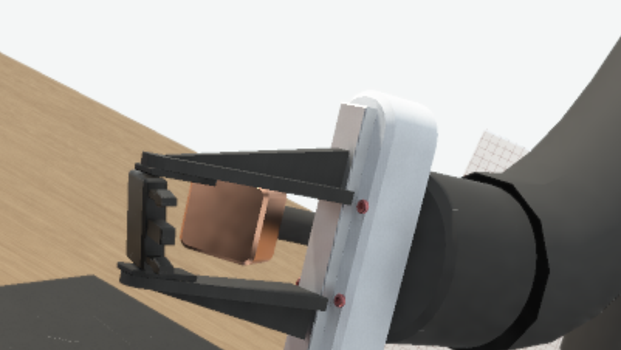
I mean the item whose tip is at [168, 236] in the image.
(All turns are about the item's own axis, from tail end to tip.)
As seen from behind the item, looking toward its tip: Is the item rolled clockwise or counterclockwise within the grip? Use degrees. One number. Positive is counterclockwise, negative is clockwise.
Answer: -9

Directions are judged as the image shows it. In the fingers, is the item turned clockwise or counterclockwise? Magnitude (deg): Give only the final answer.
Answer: counterclockwise, 9 degrees

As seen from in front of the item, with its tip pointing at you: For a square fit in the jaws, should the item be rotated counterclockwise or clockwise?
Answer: clockwise
